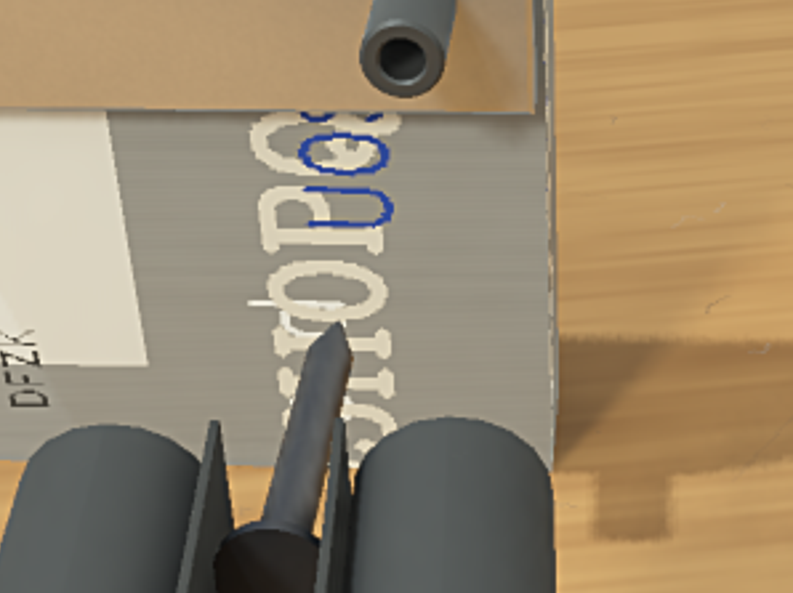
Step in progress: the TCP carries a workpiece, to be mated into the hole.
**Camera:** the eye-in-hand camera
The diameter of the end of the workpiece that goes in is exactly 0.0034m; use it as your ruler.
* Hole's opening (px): (401, 61)
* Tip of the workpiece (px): (338, 323)
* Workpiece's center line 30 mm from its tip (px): (278, 557)
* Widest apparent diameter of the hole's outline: 47 px
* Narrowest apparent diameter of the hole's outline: 42 px
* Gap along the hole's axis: 42.1 mm

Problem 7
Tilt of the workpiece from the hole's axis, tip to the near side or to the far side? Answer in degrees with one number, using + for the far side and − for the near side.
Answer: 5.5

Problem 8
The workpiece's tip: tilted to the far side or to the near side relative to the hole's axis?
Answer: Far side
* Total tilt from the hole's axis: 5.5°
